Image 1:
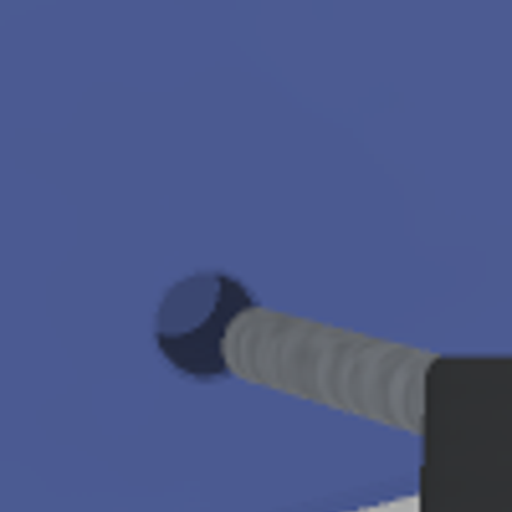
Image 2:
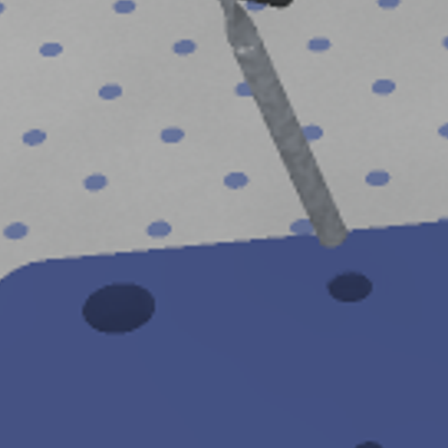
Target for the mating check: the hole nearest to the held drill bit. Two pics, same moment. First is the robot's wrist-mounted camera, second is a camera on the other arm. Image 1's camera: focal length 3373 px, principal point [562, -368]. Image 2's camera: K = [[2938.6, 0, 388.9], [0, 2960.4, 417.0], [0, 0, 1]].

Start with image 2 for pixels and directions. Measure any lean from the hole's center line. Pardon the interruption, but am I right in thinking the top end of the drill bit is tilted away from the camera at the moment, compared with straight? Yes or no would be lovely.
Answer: Yes

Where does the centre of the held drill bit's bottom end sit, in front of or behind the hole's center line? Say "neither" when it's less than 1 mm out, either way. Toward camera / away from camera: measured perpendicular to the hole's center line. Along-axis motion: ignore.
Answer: neither

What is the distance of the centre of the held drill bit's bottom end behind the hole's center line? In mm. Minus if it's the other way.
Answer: +0.3

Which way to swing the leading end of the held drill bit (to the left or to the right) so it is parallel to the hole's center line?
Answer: Left

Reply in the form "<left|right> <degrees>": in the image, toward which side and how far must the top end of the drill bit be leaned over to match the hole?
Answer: right 15

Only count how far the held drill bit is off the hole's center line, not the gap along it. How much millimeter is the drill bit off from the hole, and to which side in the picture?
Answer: 1.2 mm to the left

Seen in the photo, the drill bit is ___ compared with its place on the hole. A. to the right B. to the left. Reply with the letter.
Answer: B
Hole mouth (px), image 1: [206, 325]
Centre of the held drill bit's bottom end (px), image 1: [253, 343]
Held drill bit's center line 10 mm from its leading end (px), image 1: [352, 372]
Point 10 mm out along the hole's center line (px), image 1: [234, 355]
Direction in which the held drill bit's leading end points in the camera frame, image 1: [-0.47, 0.07, 0.88]
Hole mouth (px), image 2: [350, 285]
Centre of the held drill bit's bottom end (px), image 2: [334, 239]
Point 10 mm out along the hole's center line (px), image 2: [344, 213]
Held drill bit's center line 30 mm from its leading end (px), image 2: [231, 10]
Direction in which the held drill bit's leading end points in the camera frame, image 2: [0.32, 0.69, 0.65]
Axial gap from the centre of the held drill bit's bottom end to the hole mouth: 6.3 mm
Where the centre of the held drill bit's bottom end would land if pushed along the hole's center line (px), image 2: [338, 284]
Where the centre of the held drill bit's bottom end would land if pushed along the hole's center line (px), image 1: [235, 324]
